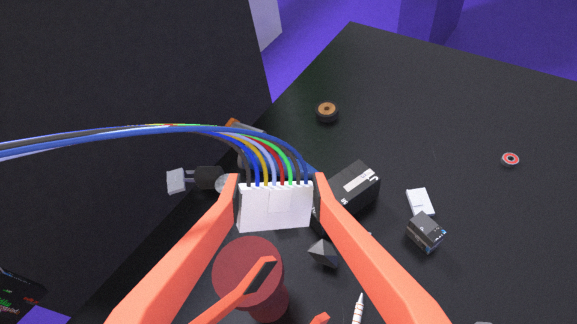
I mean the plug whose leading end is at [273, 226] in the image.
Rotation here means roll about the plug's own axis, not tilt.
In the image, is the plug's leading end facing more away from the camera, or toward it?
Away

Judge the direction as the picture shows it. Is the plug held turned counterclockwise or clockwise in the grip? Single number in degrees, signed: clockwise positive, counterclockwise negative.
-18.4
